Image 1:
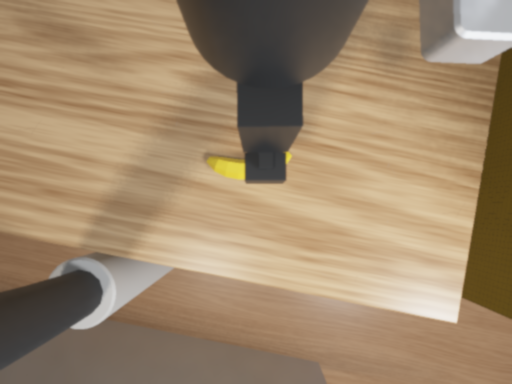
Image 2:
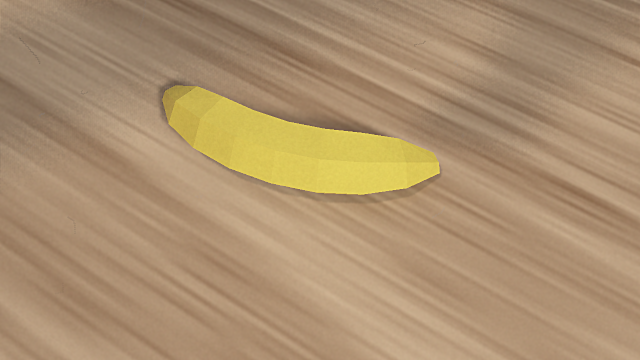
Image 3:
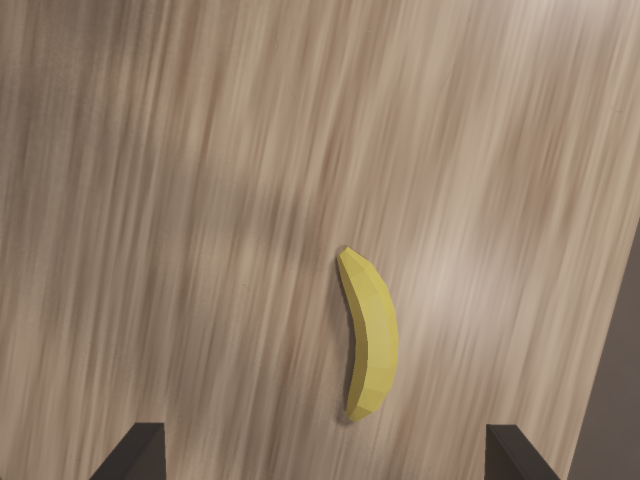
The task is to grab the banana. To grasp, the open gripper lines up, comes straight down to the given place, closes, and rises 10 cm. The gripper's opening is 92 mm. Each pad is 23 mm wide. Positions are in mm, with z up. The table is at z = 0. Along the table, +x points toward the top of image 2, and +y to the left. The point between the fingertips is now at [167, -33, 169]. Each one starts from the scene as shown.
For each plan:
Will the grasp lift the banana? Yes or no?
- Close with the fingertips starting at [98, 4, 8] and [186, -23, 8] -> Yes
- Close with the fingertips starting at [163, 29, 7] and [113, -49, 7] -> No
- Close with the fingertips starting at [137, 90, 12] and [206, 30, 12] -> No
